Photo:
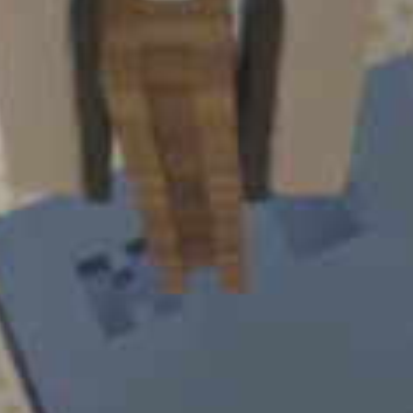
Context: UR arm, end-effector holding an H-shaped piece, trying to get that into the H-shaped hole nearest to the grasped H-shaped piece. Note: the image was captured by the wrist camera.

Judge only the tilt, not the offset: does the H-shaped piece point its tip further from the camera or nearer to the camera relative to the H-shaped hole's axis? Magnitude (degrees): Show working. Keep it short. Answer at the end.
If it were straight, the H-shaped piece would be seen about 20° from end-on
It's seen about 19° from end-on
Its rear end leans 20 - 19 = 1° nearer to the camera, so its tip points further from the camera
So: 1° further
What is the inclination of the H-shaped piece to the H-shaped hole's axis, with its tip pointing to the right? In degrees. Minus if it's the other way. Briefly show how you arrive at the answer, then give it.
Tip at (204, 253)
30 mm back along its center line: (184, 128)
If it were straight, that would be at (212, 116)
The difference has a component of 28.1 px to the left
At about 13.07 px/mm, that's 28.1 / 13.07 = 2.1 mm
Its rear end leans asin(2.1 / 30) = 4° that way, so its tip points to the right
So: 4
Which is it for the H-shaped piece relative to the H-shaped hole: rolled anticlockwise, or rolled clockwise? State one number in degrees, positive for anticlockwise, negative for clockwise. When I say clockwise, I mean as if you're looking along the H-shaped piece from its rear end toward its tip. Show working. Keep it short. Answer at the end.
Across its tip, its midline runs from (163, 254) to (246, 252)
Matched to the H-shaped hole, that would run from (166, 270) to (242, 236)
So it's rolled about 24° clockwise
So: -24
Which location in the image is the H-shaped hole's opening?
(130, 285)
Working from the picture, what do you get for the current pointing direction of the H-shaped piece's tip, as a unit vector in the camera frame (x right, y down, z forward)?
[0.07, 0.39, 0.92]
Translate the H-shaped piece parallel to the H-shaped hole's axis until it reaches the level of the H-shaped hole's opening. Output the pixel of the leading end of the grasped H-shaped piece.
(202, 291)
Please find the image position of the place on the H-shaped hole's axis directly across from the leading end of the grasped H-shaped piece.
(126, 247)
